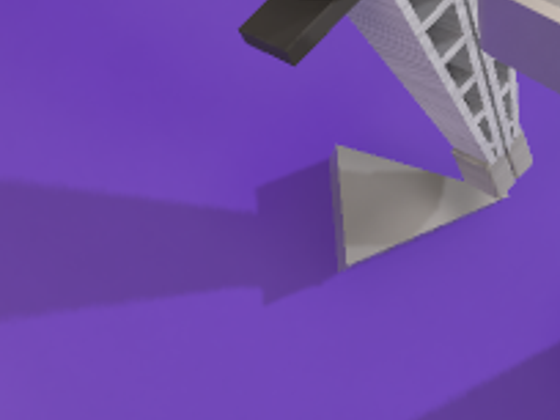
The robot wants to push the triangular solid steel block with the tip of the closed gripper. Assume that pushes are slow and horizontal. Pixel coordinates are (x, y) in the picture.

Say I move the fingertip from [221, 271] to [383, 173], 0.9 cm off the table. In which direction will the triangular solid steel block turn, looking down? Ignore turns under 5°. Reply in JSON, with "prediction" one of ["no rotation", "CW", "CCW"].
{"prediction": "CW"}
